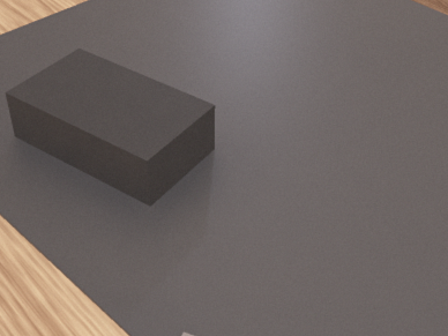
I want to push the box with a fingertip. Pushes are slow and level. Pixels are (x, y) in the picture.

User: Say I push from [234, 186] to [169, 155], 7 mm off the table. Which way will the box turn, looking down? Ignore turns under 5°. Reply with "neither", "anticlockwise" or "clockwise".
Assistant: neither

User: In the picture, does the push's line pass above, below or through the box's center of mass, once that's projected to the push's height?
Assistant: Through it

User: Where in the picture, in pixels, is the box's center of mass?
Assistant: [112, 121]
